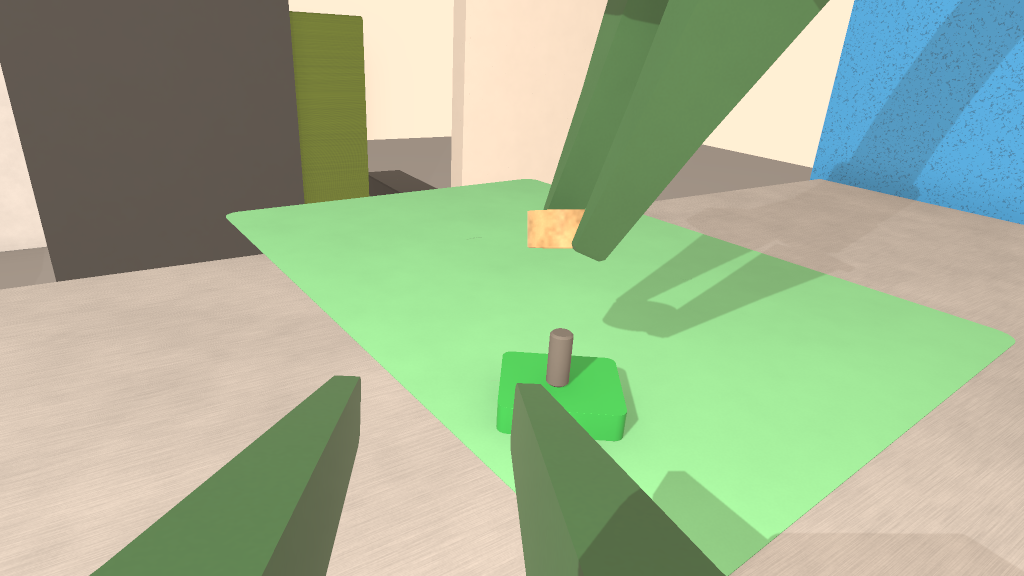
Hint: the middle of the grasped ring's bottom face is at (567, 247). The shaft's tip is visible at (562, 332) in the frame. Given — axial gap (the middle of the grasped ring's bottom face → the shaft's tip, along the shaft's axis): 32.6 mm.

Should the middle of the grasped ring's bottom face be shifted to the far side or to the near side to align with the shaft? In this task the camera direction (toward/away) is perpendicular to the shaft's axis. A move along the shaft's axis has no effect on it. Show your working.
Lower end at (567, 247), shaft at (562, 332)
Gap along the axis ≈ 32.6 mm
Pushed straight on, it lands at (560, 328)
Its miss has a component of 3.5 px to the far side
Scale that way ≈ 1.18 px/mm
Offset = 3.5 / 1.18 = 3.0 mm
Final answer: near side

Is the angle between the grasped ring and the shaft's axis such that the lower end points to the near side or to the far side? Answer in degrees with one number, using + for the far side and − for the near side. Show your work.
If it were straight, the grasped ring would be seen about 72° from end-on
It's seen about 89° from end-on
Its rear end leans 89 - 72 = 17° to the far side, so its lower end points to the near side
Final answer: -17

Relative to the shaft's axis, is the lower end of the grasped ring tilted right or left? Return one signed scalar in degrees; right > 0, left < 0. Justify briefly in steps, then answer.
Lower end at (567, 247)
10 mm back along its center line: (568, 219)
If it were straight, that would be at (570, 220)
The difference has a component of 2.5 px left
At about 2.82 px/mm, that's 2.5 / 2.82 = 0.9 mm
Its rear end leans asin(0.9 / 10) = 5° that way, so its lower end points right
Final answer: 5
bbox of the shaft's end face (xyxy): [552, 328, 571, 336]
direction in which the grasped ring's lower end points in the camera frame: [0.00, 1.00, 0.09]
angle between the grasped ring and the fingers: 29 degrees
